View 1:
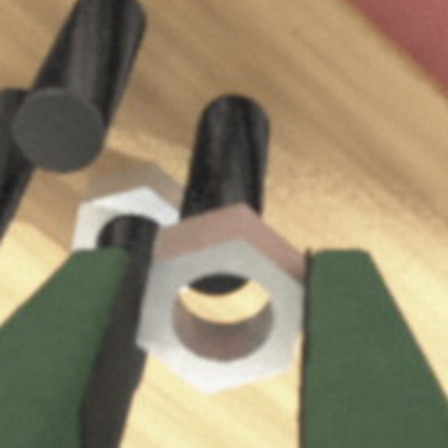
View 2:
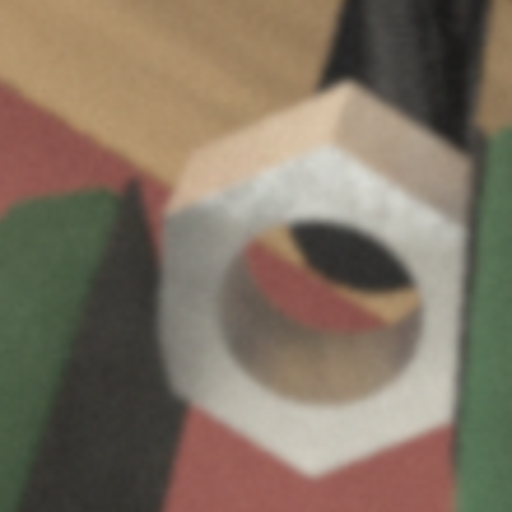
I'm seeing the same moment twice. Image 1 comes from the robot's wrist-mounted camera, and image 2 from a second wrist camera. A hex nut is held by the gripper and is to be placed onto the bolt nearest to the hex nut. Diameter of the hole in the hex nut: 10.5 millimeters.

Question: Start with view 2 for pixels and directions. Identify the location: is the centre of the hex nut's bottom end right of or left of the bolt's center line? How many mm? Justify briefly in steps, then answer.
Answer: Leading end at (342, 243), bolt at (373, 217)
Gap along the axis ≈ 3.7 mm
Pushed straight on, it lands at (348, 215)
Its miss has a component of 24.6 px left
Scale that way ≈ 18.52 px/mm
Offset = 24.6 / 18.52 = 1.3 mm
So: Left, 1.3 mm

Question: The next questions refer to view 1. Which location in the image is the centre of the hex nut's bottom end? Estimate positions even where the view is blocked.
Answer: (224, 278)

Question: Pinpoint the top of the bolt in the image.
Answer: (214, 260)

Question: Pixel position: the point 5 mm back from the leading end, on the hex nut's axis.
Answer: (223, 301)

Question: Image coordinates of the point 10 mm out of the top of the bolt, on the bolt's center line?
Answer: (208, 305)

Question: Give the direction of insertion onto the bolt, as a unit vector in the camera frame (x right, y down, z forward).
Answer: [-0.01, -0.42, 0.91]

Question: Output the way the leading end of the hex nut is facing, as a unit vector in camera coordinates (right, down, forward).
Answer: [-0.05, -0.41, 0.91]

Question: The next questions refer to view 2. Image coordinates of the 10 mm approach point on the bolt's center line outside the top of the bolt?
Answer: (357, 294)

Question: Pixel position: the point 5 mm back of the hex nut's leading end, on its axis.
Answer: (329, 284)

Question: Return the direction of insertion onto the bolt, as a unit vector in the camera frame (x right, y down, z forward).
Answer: [0.02, -0.34, 0.94]

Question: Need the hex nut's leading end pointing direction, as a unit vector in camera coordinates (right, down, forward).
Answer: [0.06, -0.35, 0.94]

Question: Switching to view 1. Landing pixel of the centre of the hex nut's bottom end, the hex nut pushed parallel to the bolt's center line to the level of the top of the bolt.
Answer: (226, 262)
